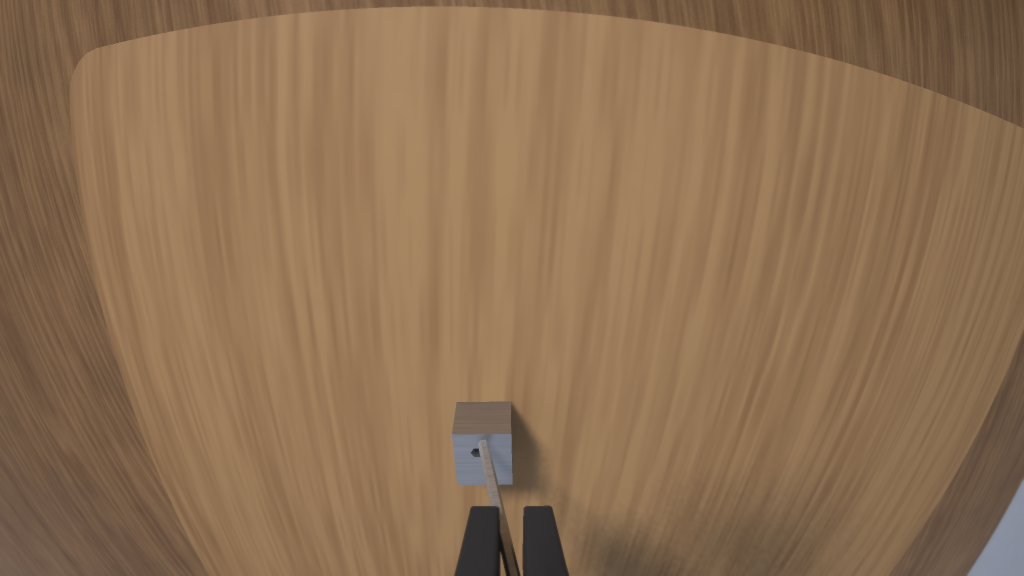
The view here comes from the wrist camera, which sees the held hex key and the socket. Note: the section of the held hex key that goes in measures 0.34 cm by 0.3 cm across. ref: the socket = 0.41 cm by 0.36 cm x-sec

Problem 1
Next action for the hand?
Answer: Tilt the held hex key's back end 10.2° left, pivoting on its leading end. Move the held hex key 2 mm left and 5 mm to the far side. Then slide it straight in.

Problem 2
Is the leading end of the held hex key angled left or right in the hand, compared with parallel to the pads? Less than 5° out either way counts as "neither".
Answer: left
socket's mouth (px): (477, 452)
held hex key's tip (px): (483, 443)
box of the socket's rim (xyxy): [471, 448, 483, 456]
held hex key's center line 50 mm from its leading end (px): (512, 570)
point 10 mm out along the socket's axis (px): (475, 474)
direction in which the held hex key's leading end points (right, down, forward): [-0.18, -0.38, 0.91]
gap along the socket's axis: 0 mm
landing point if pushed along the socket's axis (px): (483, 442)
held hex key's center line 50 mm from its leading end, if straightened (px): (474, 572)
